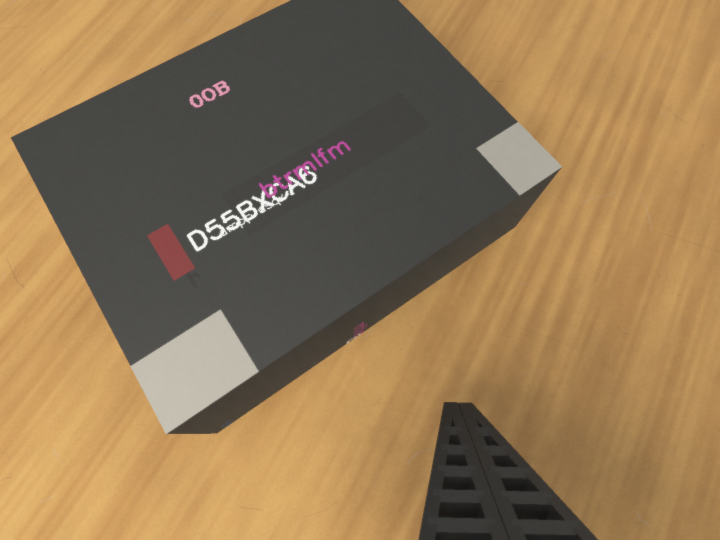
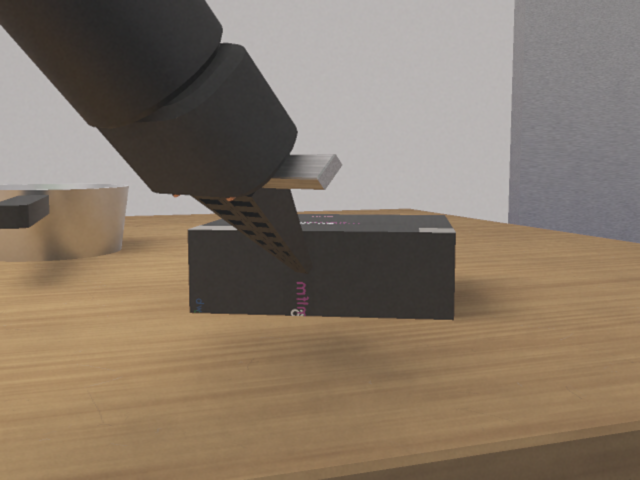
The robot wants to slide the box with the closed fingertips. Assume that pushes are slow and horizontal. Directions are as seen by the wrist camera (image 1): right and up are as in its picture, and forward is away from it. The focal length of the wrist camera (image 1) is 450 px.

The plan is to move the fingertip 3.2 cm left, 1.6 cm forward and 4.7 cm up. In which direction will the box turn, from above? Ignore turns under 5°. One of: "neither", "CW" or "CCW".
neither

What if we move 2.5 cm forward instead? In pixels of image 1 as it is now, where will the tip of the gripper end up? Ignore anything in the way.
(441, 385)

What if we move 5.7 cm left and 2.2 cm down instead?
(254, 487)

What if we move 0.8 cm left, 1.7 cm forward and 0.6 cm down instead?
(422, 412)

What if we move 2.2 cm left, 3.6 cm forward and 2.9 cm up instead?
(374, 297)

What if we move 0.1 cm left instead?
(454, 408)
